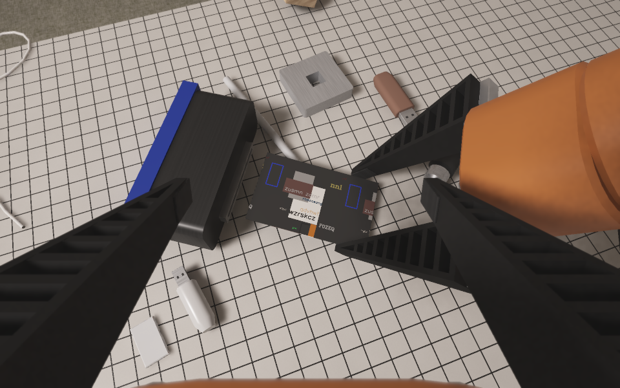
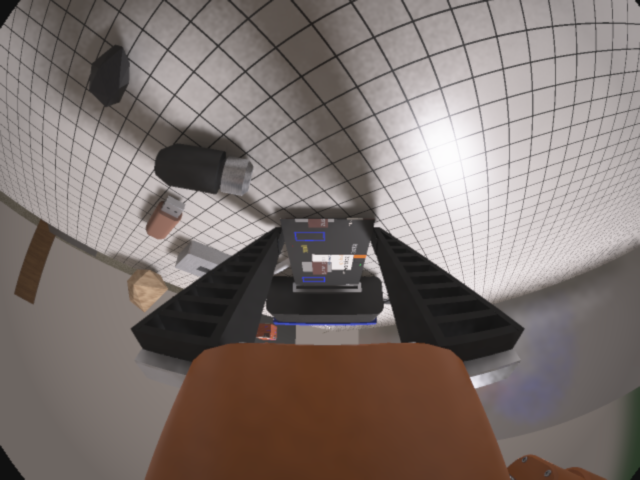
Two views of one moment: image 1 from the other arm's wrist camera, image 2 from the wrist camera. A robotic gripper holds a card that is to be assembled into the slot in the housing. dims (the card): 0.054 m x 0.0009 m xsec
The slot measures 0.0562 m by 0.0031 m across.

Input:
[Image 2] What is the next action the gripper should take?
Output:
Swing the card's tail end 6 degrees nearer to the camera, pivoting on its tip. Move the card 1.2 mm further from the camera. Then slide it straight in.
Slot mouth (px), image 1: [240, 181]
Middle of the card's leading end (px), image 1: [256, 184]
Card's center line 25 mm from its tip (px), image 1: [290, 193]
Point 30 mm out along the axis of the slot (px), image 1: [280, 190]
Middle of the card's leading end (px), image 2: [327, 284]
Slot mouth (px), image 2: [327, 287]
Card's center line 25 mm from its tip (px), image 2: [327, 270]
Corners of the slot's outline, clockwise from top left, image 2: [296, 285], [357, 285], [358, 288], [296, 288]
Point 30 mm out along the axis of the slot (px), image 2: [327, 275]
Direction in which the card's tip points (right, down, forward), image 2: [-0.01, 0.59, 0.81]
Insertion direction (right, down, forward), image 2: [0.00, 0.50, 0.87]
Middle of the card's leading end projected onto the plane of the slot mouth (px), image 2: [327, 288]
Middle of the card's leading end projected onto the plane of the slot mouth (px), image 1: [240, 180]

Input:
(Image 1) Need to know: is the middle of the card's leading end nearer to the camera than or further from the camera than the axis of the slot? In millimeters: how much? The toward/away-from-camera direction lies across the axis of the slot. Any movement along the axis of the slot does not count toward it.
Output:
1.0 mm nearer
